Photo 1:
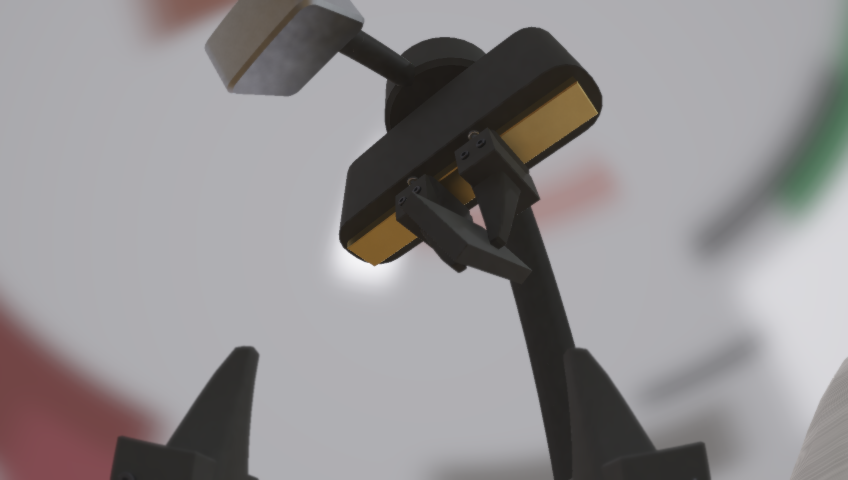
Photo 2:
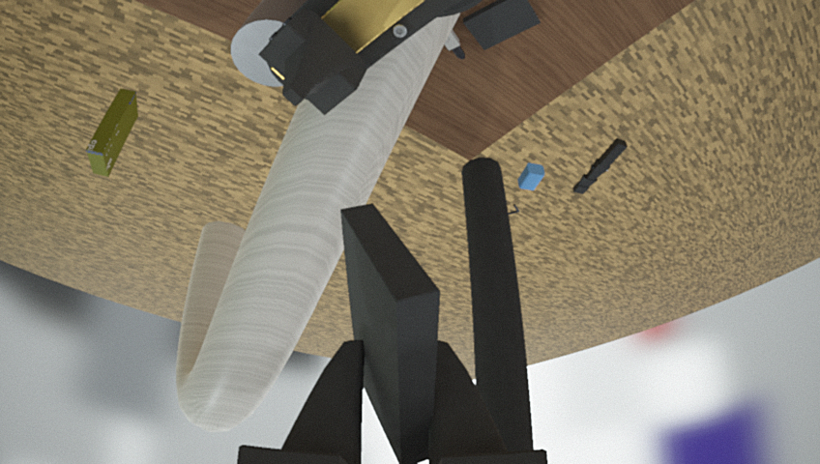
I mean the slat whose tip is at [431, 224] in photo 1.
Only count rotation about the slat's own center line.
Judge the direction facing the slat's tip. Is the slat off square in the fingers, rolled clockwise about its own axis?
No

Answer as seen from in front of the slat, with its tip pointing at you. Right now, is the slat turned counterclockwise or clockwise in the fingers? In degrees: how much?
Counterclockwise, 22.7 degrees

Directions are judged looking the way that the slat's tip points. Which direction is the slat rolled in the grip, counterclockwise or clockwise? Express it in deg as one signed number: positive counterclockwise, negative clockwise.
-22.7

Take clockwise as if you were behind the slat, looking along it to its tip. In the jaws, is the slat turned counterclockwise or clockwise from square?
Clockwise
